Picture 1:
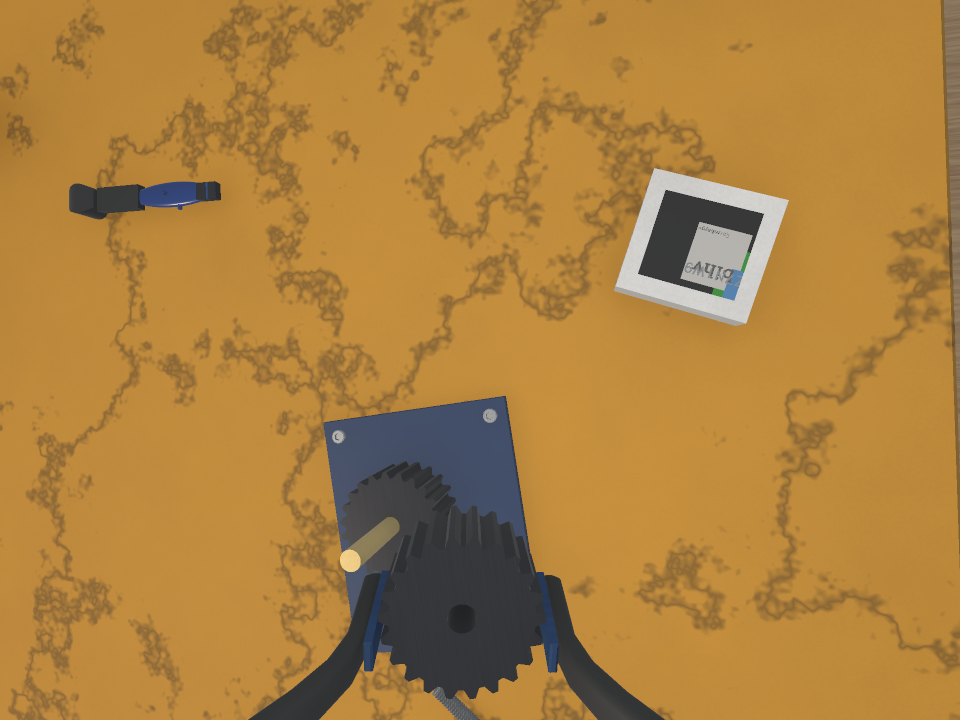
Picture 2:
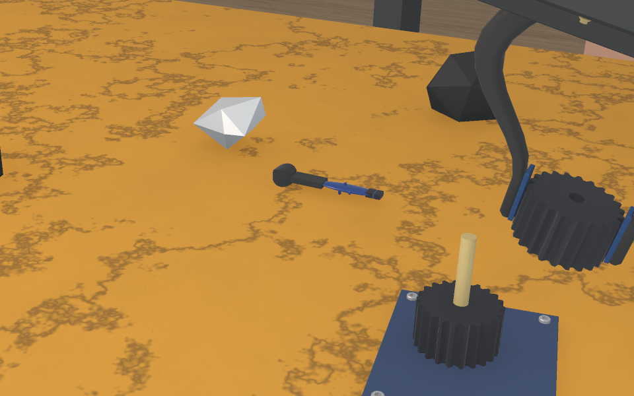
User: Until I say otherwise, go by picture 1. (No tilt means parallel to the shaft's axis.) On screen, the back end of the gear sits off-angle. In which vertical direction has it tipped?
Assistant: Down
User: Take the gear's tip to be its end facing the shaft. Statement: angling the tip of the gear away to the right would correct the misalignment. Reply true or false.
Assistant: true
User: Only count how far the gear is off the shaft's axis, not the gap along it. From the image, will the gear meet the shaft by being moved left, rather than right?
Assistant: Yes
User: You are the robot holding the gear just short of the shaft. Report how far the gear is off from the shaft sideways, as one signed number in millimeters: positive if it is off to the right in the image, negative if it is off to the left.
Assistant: +30 mm
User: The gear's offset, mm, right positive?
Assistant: 30 mm
